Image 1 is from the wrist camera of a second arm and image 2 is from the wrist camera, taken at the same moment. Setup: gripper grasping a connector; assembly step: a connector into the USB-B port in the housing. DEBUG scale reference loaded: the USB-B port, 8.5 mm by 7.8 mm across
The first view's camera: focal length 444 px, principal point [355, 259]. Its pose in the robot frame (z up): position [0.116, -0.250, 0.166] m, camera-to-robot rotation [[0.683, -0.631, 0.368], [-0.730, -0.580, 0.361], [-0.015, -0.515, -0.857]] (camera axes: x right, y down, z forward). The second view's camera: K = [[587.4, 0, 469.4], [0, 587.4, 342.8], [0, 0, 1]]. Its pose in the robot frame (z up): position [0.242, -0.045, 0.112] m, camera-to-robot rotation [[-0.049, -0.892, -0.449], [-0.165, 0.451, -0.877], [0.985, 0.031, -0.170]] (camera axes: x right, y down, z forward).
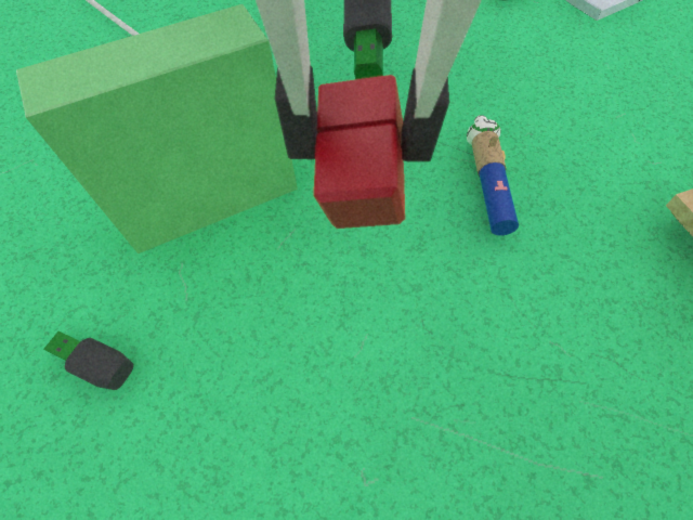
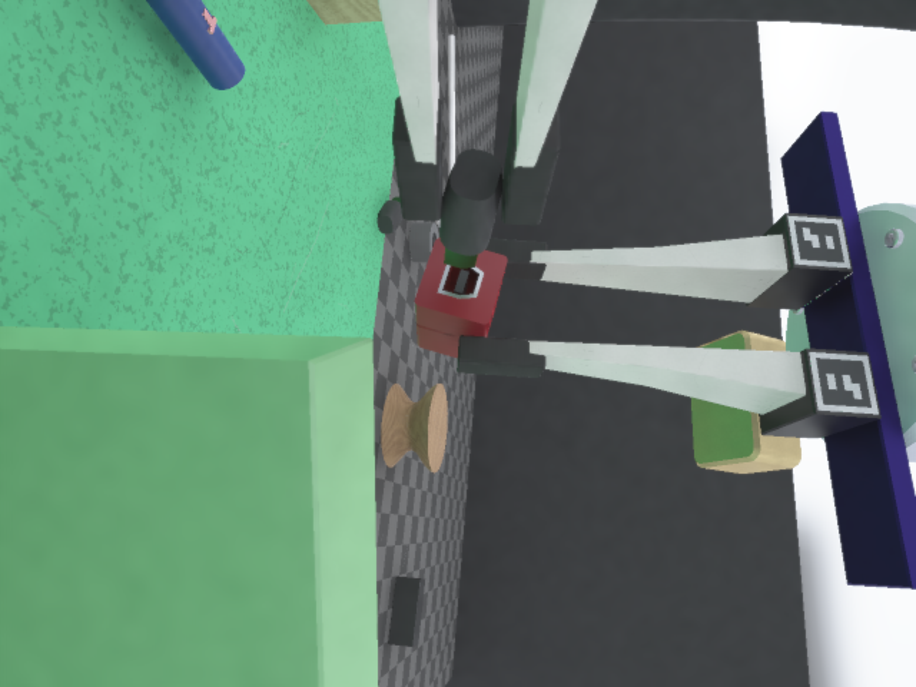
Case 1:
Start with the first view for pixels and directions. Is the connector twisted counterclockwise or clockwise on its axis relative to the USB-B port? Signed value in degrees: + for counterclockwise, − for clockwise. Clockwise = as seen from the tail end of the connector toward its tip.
+1.8
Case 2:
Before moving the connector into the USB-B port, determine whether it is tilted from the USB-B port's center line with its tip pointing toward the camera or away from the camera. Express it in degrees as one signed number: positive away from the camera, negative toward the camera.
+1.7
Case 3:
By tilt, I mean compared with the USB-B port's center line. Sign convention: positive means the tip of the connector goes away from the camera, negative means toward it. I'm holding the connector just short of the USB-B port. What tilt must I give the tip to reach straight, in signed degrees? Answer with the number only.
-1.7
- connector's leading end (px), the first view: [368, 73]
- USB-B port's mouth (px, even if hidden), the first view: [362, 104]
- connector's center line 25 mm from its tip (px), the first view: [367, 4]
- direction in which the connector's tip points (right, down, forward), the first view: [0.00, 0.95, -0.30]
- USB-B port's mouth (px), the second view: [461, 279]
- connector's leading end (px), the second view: [462, 253]
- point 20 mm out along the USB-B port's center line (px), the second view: [466, 240]
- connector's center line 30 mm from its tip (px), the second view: [475, 178]
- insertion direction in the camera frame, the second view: [-0.06, 0.34, 0.94]
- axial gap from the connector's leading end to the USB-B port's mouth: 11 mm
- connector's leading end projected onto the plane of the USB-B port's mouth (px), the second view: [460, 274]
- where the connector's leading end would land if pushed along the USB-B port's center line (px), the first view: [368, 105]
